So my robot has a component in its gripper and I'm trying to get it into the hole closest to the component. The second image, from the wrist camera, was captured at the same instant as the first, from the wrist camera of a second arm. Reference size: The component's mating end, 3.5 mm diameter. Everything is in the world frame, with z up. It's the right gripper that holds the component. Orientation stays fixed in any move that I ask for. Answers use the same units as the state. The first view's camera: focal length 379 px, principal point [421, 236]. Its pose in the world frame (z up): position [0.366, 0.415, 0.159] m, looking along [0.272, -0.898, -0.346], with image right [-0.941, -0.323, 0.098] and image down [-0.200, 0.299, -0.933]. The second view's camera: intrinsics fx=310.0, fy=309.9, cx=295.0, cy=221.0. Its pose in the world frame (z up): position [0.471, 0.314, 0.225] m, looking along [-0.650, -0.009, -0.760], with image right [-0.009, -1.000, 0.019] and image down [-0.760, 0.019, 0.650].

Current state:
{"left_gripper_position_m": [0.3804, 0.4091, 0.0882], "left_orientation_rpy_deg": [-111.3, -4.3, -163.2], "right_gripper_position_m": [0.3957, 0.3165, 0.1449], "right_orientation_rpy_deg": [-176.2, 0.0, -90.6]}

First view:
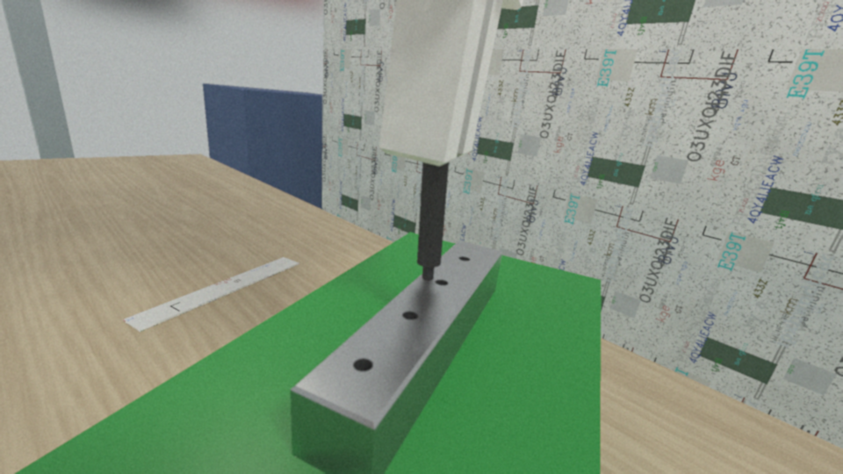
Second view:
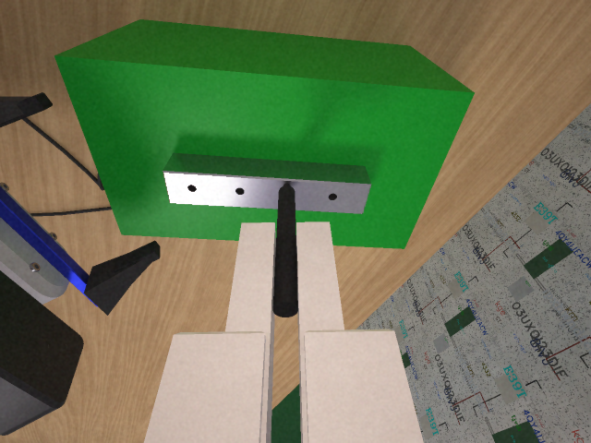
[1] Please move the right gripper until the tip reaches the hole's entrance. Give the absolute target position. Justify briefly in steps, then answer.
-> Now at [0.3957, 0.3165, 0.1449]
Move by [-0.0045, 0.0001, -0.0002]
x: 0.3957 - 0.0045 = 0.3912
y: 0.3165 + 0.0001 = 0.3166
z: 0.1449 - 0.0002 = 0.1447
Final answer: [0.3912, 0.3166, 0.1447]
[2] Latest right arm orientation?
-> [-176.2, 0.0, -90.6]
